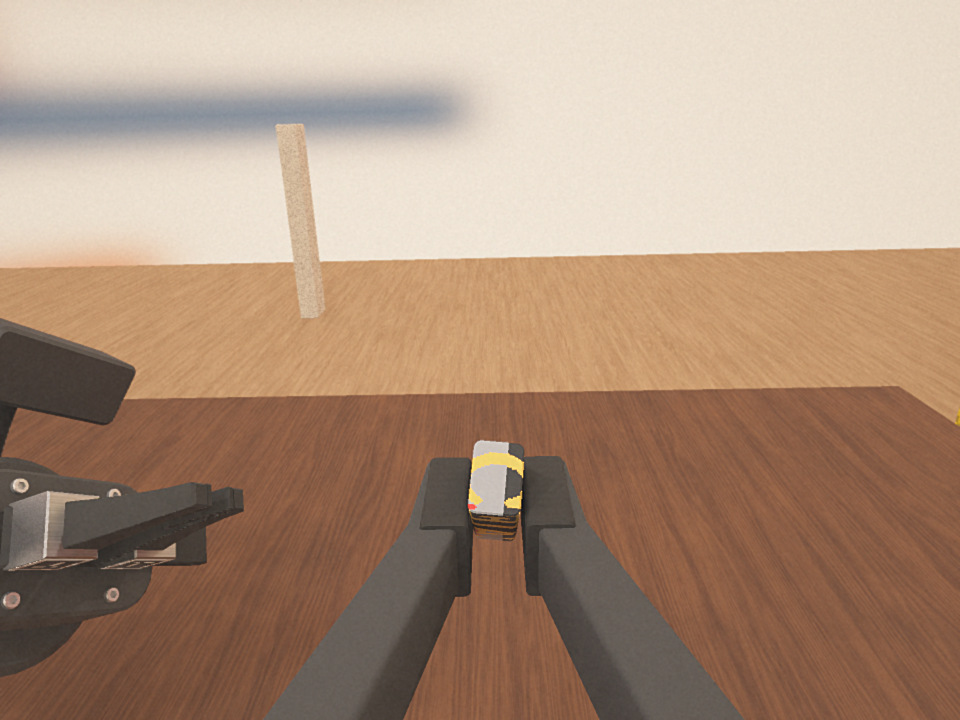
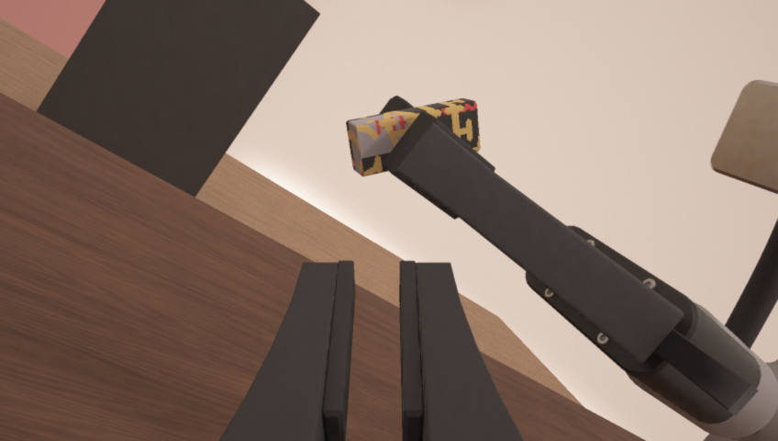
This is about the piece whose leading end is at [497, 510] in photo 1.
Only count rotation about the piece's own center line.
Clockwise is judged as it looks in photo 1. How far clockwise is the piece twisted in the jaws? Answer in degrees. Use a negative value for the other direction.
6
